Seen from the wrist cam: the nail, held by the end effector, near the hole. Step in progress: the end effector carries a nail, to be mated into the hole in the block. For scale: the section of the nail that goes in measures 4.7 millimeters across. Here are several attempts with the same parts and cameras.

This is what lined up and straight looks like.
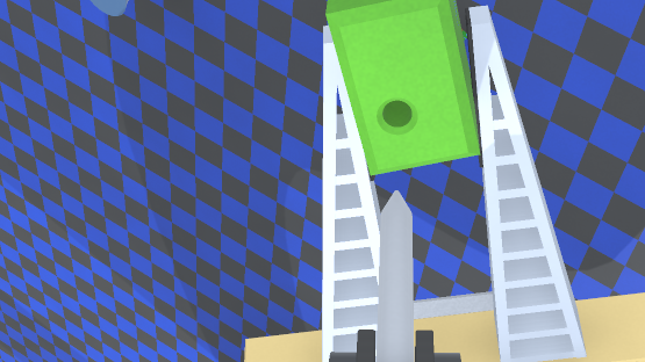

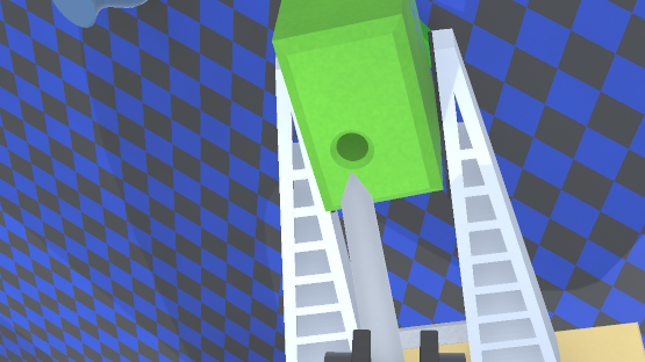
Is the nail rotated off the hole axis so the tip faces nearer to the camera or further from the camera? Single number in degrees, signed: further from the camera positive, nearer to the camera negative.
-4

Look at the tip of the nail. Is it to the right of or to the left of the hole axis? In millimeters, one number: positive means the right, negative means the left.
0.3

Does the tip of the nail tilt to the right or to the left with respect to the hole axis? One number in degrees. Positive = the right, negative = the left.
-8

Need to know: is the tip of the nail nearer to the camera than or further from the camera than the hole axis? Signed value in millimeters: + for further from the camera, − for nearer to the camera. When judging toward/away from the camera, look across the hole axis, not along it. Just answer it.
-1.5

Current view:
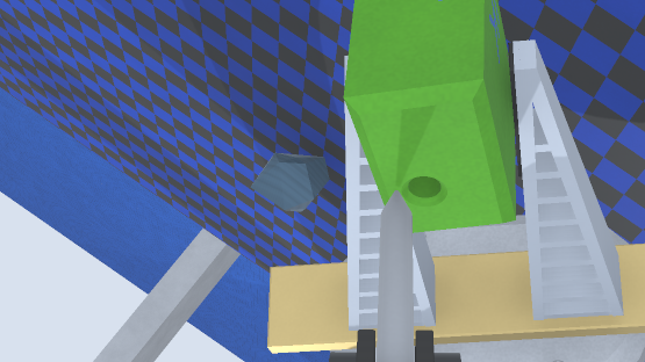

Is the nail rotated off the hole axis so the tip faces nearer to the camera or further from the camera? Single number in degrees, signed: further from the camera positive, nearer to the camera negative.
18

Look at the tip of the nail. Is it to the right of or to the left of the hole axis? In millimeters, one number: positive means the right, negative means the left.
-4.3

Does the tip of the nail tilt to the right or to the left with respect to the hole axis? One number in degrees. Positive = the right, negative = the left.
-2

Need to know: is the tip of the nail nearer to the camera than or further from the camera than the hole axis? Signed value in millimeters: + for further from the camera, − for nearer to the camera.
-0.1

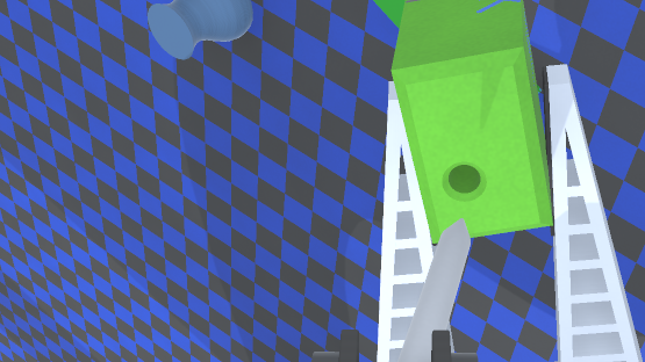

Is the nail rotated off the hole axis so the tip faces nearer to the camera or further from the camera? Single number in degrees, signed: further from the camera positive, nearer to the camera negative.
4

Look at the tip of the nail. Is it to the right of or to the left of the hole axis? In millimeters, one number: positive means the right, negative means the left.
-0.1

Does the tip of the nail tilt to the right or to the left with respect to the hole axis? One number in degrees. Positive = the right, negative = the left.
7

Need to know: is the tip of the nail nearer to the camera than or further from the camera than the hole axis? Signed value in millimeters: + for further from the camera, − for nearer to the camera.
3.6

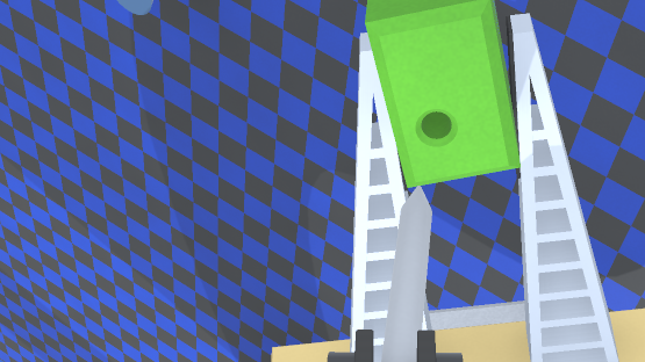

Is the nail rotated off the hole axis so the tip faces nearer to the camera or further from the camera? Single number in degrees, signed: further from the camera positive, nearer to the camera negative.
-1

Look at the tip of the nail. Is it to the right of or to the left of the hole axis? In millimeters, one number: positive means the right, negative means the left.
-2.8

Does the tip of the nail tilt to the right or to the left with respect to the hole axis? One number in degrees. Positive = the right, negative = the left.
3

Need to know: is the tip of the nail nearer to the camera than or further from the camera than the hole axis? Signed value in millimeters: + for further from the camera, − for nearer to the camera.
0.1

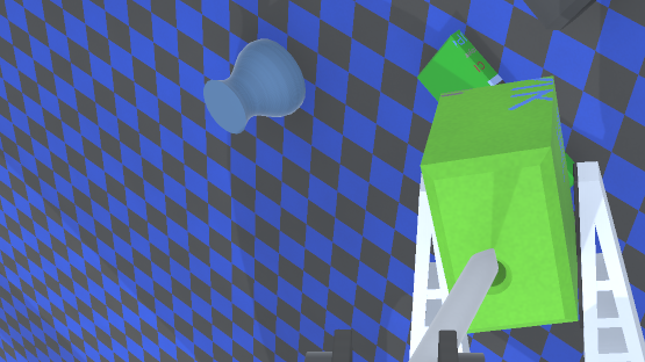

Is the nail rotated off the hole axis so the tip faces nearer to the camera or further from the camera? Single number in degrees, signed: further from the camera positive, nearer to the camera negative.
6

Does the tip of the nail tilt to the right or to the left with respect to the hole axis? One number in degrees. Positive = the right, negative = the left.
9

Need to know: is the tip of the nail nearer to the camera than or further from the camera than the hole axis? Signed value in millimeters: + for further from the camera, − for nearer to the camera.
-4.8

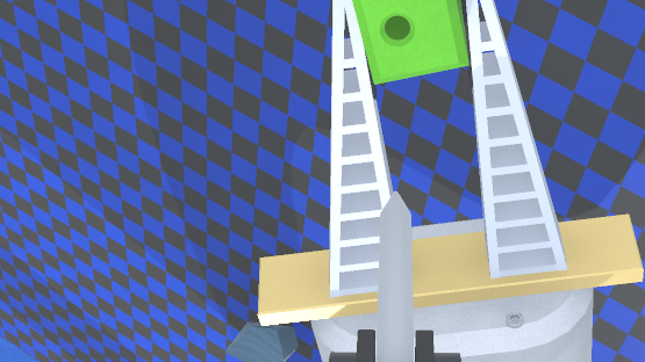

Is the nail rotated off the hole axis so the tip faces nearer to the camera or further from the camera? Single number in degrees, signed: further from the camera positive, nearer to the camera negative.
0

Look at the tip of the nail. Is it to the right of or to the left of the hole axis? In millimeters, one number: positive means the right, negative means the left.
0.0

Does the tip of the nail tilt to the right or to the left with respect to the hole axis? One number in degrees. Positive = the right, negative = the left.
0

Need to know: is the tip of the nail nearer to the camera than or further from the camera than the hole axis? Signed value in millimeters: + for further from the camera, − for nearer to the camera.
0.2
